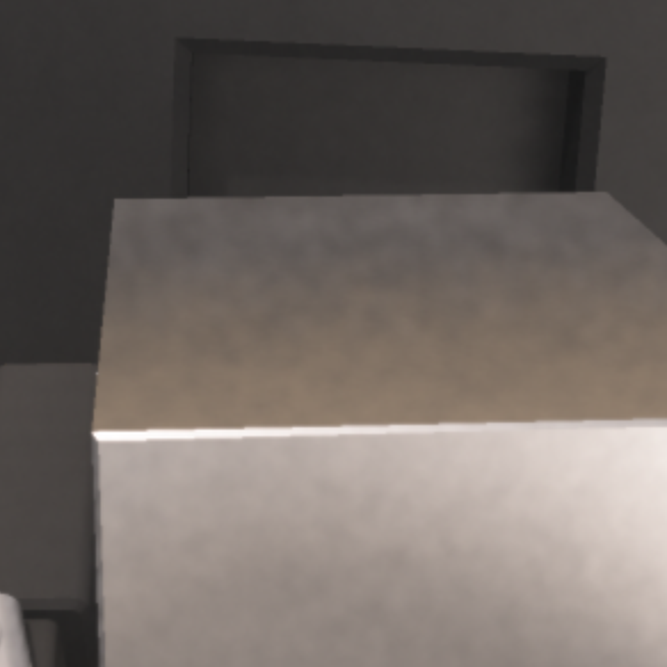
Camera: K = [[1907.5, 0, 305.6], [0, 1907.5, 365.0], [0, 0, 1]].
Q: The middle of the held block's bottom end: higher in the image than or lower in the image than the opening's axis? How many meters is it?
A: lower, 0.0036 m
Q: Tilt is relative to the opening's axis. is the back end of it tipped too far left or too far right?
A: right
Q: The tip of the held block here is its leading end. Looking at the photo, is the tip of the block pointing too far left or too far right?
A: It's pointing too far left.
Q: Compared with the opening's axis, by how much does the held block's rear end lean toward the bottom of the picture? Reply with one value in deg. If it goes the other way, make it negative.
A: 0
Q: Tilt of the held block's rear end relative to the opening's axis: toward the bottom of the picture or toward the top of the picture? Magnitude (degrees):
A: 0°
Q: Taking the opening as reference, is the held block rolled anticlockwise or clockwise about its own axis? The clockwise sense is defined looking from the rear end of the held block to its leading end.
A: anticlockwise
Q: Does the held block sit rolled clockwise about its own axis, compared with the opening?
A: no
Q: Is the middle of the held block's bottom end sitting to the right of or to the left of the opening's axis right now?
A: left
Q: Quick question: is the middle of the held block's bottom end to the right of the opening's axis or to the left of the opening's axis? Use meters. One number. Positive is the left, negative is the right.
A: +0.0051
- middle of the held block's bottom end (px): (361, 338)
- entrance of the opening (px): (383, 185)
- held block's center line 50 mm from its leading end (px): (458, 595)
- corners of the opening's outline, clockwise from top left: (191, 55), (588, 72), (567, 310), (183, 296)
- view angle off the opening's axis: 12°
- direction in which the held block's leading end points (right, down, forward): [-0.08, -0.29, 0.95]
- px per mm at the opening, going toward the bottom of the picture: 9.9
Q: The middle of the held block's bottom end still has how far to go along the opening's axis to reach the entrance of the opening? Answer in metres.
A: Hard to tell when looking along the axis: roughly 0.0360 to 0.0560 m. A side view would help.
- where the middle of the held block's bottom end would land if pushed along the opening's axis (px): (332, 221)
